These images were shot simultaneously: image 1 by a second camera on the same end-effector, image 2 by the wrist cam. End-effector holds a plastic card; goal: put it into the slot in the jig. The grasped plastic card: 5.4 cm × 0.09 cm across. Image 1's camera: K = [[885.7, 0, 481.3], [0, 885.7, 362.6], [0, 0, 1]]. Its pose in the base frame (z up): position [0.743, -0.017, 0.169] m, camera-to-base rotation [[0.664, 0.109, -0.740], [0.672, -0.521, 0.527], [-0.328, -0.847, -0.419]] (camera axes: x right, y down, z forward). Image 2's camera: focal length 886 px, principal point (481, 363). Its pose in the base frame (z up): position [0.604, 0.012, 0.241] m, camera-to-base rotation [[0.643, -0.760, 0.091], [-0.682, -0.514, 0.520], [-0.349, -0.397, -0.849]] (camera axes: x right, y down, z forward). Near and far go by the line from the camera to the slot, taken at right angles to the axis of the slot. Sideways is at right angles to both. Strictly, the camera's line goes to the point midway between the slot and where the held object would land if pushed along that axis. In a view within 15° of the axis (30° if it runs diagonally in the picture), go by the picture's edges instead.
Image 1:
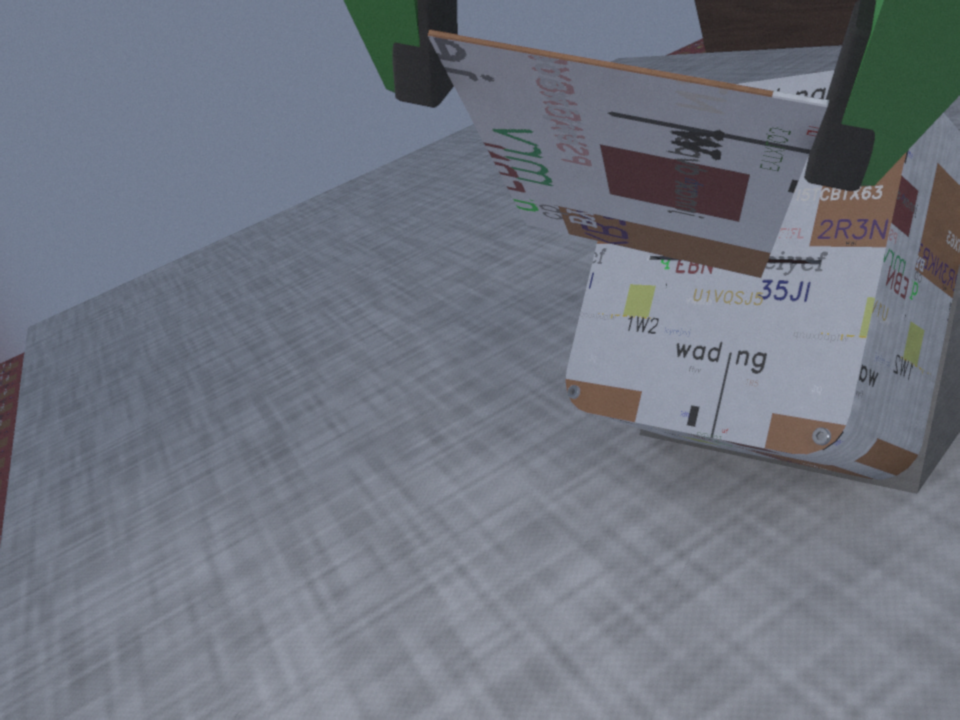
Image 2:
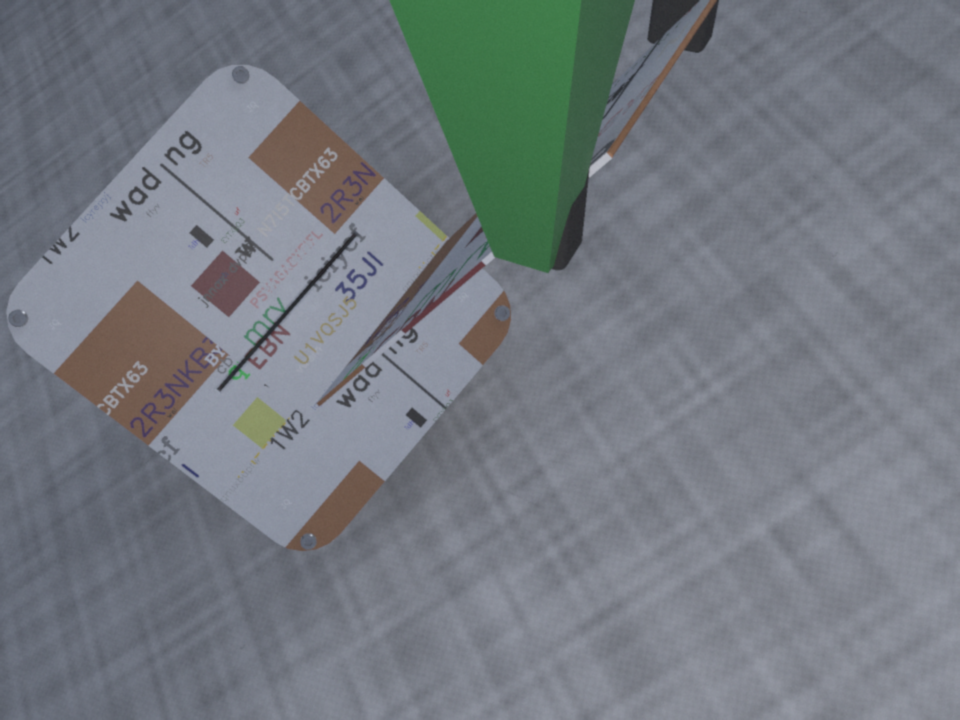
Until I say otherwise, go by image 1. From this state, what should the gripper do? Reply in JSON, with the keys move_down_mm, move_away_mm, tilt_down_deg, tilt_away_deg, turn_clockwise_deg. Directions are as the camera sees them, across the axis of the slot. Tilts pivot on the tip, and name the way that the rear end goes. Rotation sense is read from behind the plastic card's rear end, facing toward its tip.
{"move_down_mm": -8.0, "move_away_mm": 17.1, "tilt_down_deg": 14, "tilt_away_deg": 31, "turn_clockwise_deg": -2}

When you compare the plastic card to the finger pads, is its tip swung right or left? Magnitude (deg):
0.0°
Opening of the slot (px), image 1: (727, 259)
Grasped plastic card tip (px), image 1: (640, 248)
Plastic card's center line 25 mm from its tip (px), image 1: (635, 213)
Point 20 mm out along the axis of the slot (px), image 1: (687, 236)
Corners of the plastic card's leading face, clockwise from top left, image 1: (533, 222), (755, 273), (754, 277), (532, 226)
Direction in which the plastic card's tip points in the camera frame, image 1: [0.21, 0.16, 0.97]
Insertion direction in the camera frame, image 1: [0.71, 0.22, 0.67]
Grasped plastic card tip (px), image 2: (388, 316)
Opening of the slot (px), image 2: (287, 311)
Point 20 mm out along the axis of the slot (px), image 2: (290, 313)
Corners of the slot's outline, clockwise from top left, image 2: (351, 235), (355, 238), (222, 389), (219, 386)
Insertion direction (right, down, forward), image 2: [-0.24, -0.09, 0.97]
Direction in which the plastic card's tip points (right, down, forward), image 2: [-0.53, 0.37, 0.76]
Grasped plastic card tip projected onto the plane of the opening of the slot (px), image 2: (360, 309)
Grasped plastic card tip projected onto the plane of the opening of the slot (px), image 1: (757, 310)

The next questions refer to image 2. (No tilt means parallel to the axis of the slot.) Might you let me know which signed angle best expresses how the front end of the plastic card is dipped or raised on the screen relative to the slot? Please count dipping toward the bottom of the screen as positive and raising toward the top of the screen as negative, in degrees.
+26.1°

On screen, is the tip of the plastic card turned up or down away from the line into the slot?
down
